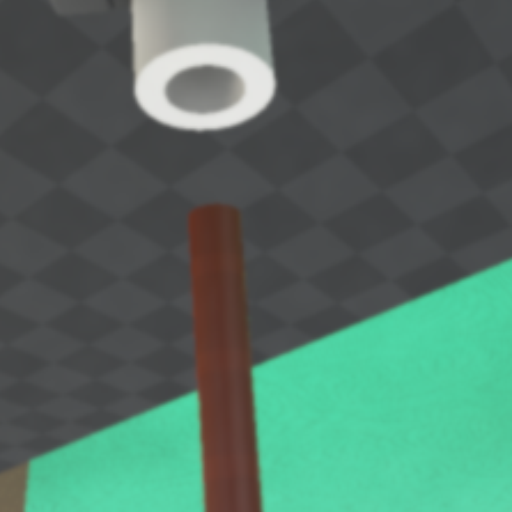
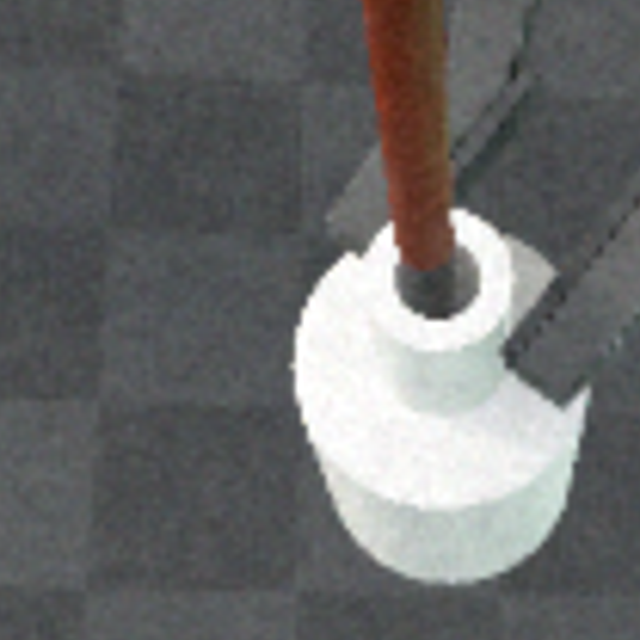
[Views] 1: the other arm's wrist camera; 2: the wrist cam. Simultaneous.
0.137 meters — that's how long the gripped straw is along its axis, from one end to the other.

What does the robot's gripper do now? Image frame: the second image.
It's lined up and straight, so slide it straight in.
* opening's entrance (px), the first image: (205, 90)
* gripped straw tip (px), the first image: (214, 215)
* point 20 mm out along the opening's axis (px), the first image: (215, 241)
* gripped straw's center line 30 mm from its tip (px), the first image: (231, 471)
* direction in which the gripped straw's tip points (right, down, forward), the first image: [-0.07, -0.96, 0.27]
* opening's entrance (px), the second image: (437, 278)
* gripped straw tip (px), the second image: (424, 242)
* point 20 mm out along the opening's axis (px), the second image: (433, 217)
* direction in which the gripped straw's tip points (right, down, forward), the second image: [-0.03, 0.26, 0.97]
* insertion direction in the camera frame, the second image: [-0.04, 0.26, 0.97]
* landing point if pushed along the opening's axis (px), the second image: (428, 289)
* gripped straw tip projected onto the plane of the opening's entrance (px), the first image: (206, 98)

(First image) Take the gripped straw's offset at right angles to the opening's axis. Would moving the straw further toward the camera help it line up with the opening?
Yes

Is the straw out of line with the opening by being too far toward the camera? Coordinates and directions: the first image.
No
